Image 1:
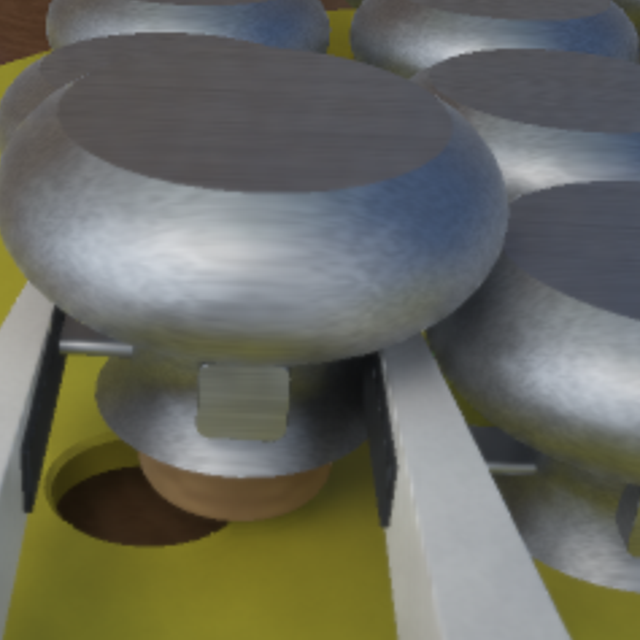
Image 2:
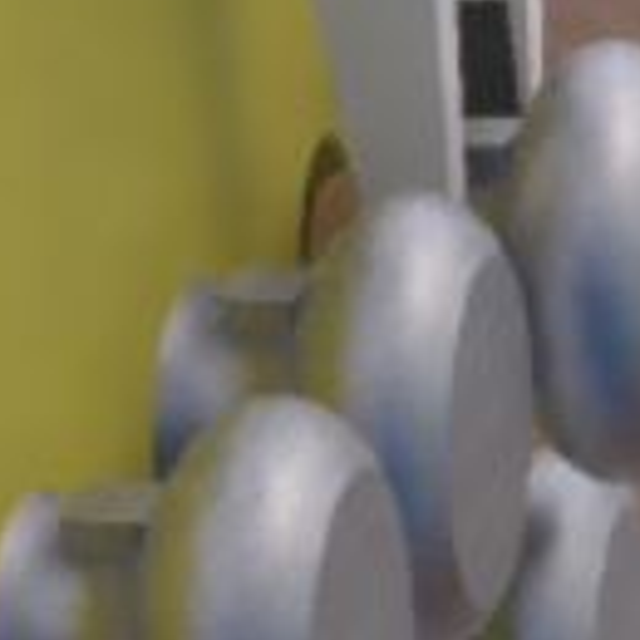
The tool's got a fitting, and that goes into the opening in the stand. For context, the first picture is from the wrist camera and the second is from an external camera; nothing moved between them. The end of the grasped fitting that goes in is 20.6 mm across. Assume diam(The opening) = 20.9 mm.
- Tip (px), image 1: (235, 463)
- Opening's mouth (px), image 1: (147, 483)
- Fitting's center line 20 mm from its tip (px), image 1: (244, 301)
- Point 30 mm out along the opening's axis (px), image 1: (152, 227)
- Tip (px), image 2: (333, 270)
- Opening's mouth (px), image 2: (329, 234)
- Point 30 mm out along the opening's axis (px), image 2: (595, 240)
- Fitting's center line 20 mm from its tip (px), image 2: (512, 266)
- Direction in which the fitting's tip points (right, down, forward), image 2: [-0.98, 0.01, 0.18]
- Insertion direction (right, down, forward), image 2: [-0.98, -0.03, 0.17]
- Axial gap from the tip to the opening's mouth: 2.9 mm
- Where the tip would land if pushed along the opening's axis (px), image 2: (307, 269)
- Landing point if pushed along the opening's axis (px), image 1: (233, 485)
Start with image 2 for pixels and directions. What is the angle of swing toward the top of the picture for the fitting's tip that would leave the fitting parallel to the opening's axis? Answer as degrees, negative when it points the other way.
3
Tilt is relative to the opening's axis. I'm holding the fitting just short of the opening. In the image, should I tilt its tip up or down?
Up
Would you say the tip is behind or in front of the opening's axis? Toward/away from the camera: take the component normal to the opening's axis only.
In front
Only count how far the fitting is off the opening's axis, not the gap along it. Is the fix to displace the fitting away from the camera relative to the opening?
Yes
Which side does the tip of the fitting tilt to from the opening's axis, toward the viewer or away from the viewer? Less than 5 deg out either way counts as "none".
none
